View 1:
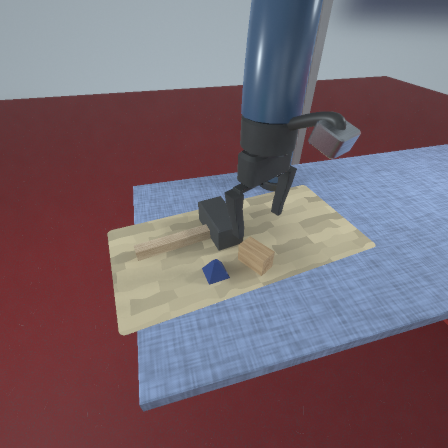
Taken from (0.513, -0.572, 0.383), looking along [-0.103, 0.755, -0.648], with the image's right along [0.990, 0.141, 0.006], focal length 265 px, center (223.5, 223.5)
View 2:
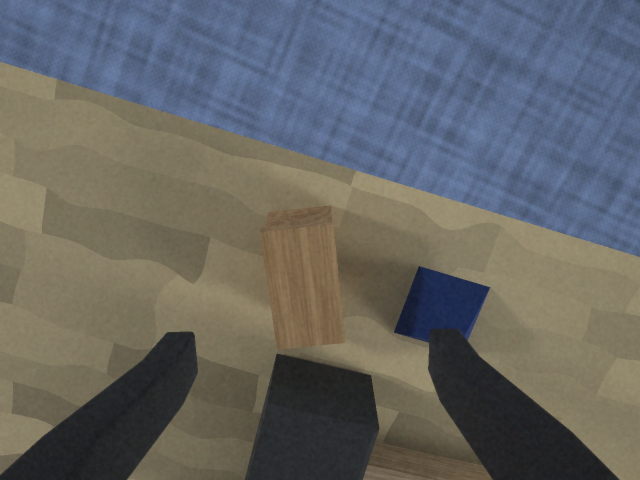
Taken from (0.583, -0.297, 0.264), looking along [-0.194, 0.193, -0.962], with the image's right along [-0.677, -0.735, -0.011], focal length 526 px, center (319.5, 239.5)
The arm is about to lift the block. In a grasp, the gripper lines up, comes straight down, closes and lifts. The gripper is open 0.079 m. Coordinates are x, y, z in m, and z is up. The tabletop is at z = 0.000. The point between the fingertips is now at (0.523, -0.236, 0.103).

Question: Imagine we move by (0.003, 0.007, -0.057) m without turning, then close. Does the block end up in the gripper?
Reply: No.

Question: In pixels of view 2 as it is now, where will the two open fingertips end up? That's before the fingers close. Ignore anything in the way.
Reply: (211, 297) and (388, 295)

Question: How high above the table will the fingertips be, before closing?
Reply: 0.046 m
